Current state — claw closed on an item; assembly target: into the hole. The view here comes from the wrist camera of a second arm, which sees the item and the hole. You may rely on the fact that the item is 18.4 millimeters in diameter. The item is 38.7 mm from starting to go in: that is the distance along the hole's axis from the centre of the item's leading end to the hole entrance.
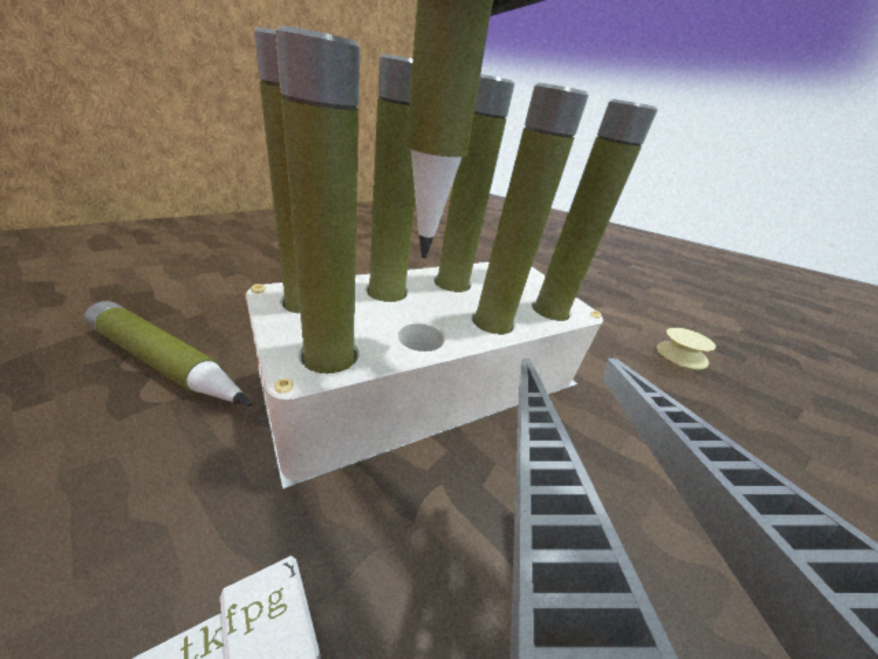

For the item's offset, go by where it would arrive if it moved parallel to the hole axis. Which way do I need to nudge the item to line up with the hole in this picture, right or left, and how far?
Right, 3 mm

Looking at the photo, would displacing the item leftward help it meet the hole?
No

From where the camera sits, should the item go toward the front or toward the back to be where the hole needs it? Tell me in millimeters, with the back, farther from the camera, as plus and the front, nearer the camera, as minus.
+6 mm

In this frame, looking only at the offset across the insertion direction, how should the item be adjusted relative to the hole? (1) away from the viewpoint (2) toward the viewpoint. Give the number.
1

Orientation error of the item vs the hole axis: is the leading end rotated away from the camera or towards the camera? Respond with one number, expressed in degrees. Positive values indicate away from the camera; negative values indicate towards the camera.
+1

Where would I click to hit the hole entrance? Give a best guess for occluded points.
(421, 335)

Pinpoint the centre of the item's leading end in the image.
(423, 257)

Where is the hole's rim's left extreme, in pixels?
(398, 332)

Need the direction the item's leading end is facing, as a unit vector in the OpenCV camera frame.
[-0.14, 0.80, 0.59]

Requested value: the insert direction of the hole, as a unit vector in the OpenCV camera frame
[-0.15, 0.81, 0.57]

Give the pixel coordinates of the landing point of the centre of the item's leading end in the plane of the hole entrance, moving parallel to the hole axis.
(412, 342)
